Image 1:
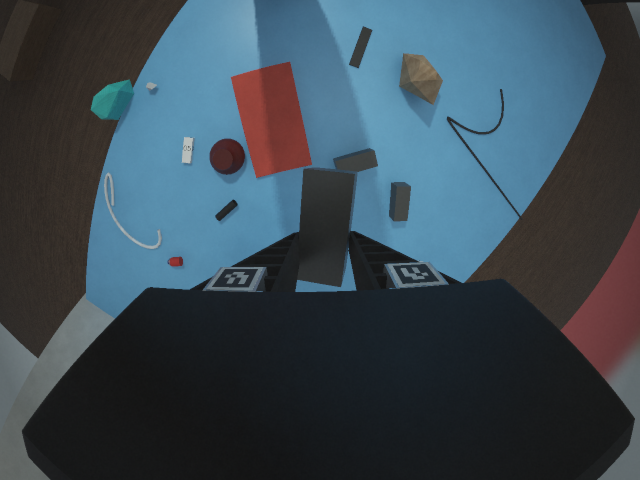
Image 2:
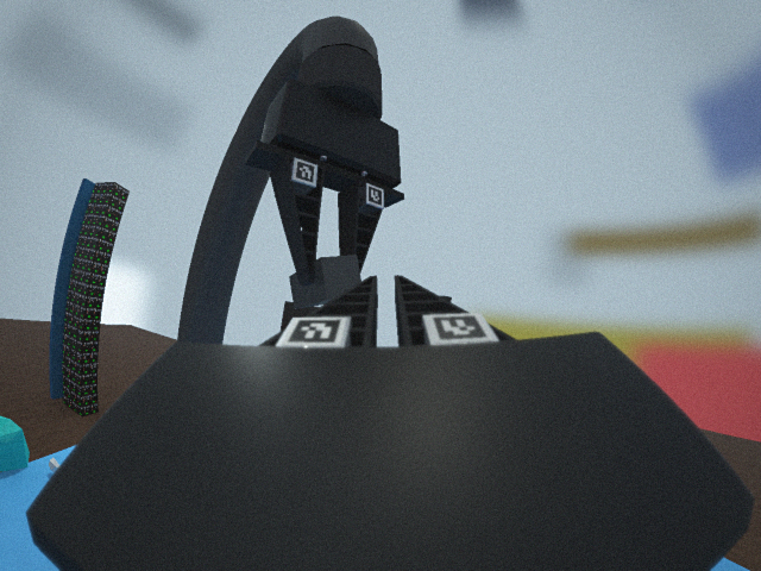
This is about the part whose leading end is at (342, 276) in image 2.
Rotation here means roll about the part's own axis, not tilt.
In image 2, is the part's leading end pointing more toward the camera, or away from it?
toward

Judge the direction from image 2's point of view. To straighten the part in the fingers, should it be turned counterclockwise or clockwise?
clockwise

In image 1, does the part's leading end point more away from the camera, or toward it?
away

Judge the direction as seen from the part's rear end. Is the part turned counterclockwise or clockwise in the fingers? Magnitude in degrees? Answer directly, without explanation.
clockwise, 11.1 degrees
